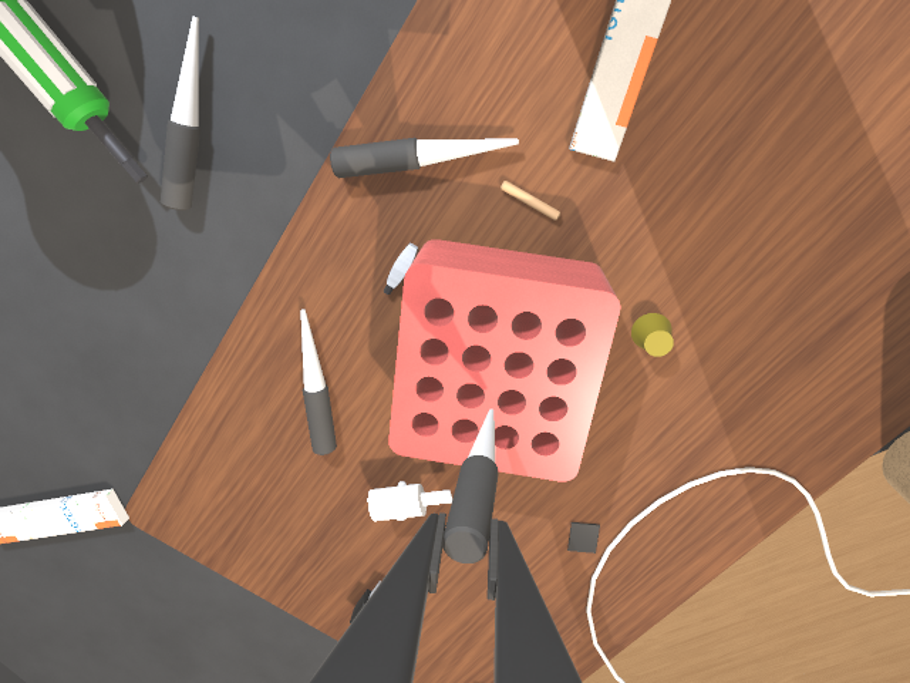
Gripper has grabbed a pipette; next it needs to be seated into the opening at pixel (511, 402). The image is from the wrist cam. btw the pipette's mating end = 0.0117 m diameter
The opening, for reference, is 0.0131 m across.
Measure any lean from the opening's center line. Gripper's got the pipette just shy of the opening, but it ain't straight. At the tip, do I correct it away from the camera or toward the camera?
Toward
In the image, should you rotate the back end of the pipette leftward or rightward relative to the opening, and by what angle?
Rightward, 4°
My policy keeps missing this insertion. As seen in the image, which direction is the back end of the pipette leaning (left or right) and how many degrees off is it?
Left, 4 degrees
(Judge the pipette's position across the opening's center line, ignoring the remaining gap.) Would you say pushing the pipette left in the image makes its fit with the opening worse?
Yes
